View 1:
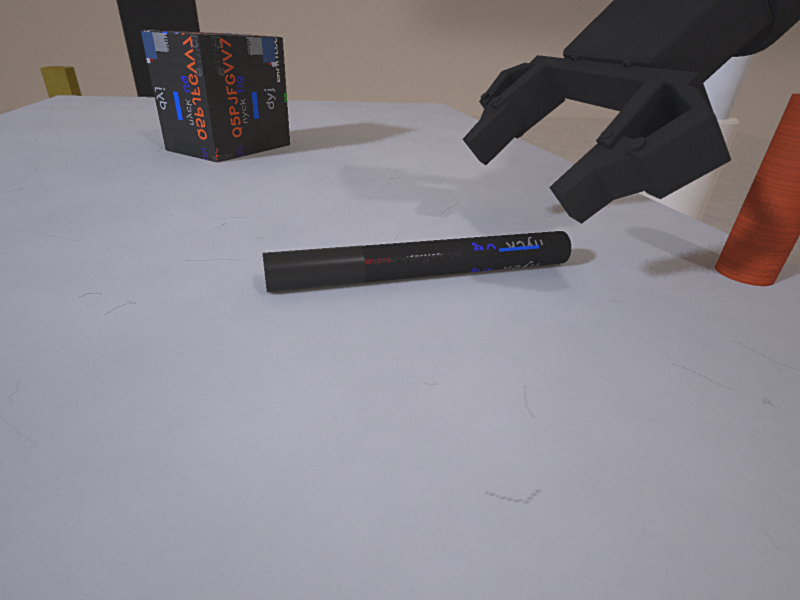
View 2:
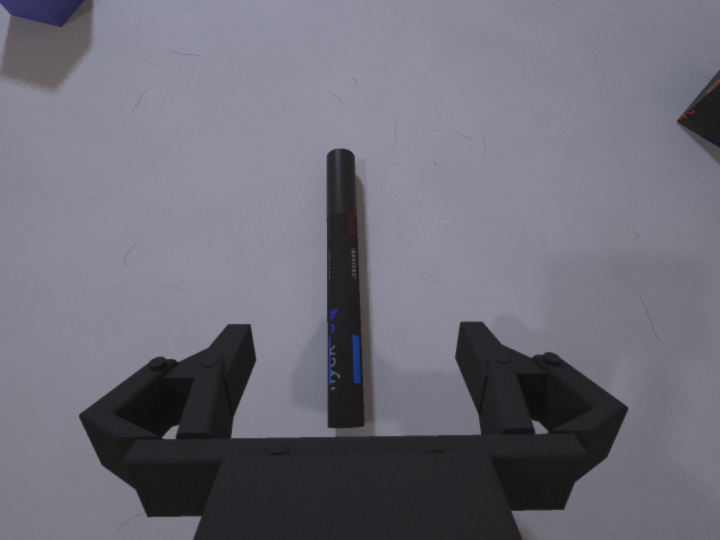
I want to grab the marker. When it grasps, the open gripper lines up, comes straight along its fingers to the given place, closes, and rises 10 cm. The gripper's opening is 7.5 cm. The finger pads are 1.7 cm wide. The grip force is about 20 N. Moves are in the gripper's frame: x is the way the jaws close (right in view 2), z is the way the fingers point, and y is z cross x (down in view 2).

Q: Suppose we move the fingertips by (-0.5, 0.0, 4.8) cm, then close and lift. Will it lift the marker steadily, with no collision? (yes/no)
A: yes

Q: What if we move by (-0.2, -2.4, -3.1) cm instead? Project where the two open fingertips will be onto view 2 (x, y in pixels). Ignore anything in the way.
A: (202, 342) and (492, 339)

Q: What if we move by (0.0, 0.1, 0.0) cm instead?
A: (254, 345) and (456, 343)

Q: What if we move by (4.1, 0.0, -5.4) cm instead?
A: (370, 484) and (693, 479)

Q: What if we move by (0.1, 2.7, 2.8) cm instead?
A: (278, 354) and (436, 352)

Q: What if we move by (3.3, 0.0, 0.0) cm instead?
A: (343, 342) and (545, 339)

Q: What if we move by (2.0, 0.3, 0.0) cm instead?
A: (309, 349) and (510, 347)
